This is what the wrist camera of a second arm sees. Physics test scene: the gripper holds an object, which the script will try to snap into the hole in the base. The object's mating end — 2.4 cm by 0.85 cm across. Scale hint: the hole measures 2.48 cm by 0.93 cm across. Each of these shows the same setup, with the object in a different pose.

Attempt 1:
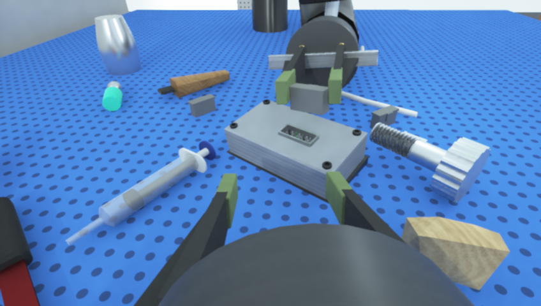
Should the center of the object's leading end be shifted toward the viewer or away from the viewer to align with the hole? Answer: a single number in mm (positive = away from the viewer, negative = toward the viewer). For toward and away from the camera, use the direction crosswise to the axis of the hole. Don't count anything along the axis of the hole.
5.9
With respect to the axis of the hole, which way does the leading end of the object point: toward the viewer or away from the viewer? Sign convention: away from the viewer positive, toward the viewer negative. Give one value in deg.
-13
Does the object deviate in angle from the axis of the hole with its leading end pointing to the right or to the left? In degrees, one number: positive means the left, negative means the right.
0
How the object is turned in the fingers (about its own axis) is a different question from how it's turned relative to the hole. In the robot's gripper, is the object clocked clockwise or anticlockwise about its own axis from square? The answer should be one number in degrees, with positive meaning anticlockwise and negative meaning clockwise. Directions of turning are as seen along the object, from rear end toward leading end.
-28
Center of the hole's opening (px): (298, 133)

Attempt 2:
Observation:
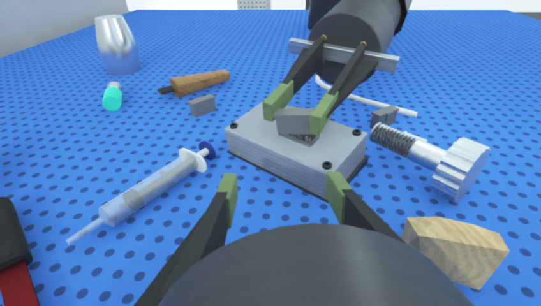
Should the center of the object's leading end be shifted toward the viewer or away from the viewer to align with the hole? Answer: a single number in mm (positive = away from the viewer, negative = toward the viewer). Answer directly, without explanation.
1.6
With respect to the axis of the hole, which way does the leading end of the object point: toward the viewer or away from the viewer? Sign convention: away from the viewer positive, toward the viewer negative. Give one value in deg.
-4
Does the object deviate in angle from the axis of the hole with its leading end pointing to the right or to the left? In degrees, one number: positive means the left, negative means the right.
-5
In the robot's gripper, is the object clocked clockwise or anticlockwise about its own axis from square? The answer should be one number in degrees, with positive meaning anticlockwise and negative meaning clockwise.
11
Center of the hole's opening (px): (298, 133)

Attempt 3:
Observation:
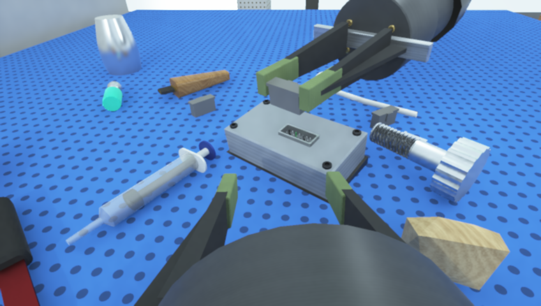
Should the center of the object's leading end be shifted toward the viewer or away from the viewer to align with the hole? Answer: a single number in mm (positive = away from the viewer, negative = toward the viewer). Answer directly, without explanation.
6.1
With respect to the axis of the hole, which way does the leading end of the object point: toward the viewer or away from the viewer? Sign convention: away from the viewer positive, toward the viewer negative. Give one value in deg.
0
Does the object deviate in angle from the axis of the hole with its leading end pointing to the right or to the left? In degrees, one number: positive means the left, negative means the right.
0
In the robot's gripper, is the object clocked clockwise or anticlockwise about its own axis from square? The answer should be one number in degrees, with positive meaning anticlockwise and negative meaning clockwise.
0
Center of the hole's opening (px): (298, 133)

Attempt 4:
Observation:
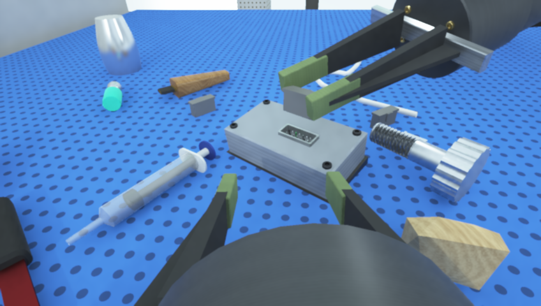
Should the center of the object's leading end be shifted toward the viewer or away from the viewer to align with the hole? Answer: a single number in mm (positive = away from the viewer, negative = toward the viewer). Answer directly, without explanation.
3.9
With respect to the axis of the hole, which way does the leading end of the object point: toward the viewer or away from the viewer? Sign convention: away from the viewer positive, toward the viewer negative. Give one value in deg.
-11
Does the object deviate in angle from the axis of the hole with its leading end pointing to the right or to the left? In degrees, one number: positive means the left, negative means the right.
5
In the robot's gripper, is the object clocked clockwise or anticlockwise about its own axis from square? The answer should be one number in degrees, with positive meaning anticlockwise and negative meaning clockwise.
19
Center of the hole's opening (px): (298, 133)

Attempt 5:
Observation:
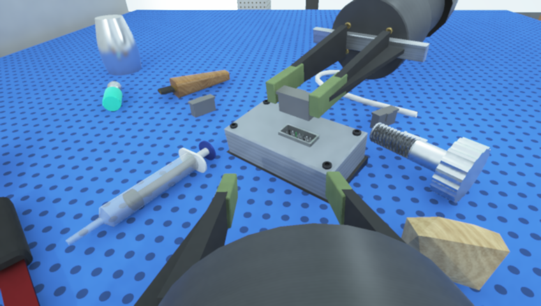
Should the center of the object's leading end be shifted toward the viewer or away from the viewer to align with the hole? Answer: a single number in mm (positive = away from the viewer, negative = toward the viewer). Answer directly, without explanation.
0.0
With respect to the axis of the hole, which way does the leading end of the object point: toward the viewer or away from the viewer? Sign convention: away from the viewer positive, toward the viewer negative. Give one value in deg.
0
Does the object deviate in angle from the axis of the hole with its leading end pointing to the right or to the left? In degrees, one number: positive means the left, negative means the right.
0
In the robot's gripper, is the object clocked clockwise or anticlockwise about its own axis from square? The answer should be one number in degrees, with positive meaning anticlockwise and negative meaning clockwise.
0
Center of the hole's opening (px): (298, 133)

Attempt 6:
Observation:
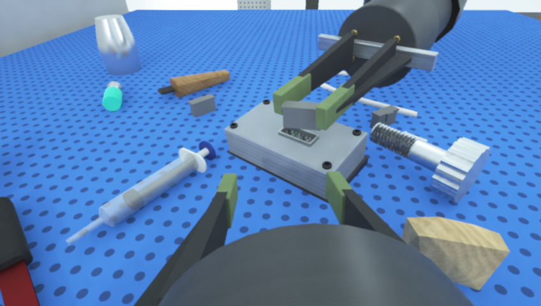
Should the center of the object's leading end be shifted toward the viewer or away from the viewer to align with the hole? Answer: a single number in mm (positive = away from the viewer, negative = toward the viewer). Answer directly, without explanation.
9.3
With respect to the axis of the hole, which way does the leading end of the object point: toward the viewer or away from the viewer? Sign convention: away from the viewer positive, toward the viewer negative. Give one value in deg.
-5
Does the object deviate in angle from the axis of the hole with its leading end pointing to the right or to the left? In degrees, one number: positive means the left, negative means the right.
3
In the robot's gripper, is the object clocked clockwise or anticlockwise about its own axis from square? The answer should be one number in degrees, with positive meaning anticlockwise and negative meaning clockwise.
25
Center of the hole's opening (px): (298, 133)

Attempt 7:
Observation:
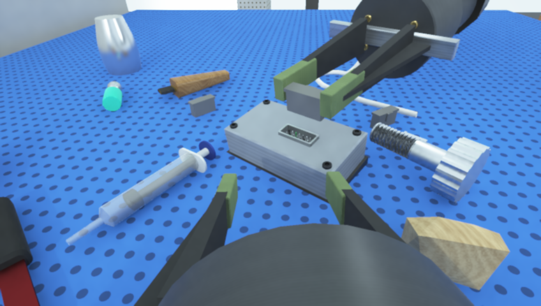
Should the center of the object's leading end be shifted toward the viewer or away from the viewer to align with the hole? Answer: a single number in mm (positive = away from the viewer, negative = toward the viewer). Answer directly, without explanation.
14.8
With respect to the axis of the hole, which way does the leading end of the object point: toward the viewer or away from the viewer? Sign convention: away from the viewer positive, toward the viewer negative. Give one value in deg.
0
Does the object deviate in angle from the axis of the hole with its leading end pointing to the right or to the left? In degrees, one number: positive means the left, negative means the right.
0
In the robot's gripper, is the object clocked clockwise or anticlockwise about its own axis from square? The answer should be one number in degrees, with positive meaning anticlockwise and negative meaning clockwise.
3
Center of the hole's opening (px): (298, 133)

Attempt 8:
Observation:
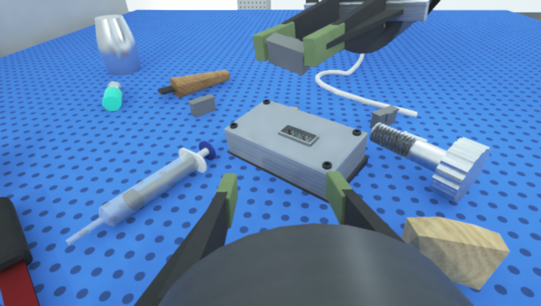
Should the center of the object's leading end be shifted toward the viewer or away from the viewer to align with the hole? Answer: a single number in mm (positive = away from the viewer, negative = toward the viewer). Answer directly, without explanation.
-1.3
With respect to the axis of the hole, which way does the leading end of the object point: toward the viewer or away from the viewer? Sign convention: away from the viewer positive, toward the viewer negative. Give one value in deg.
11
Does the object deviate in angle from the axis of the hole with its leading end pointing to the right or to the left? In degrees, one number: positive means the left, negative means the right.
3
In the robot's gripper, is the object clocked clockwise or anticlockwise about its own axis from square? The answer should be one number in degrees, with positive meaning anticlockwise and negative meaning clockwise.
-1
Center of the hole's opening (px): (298, 133)
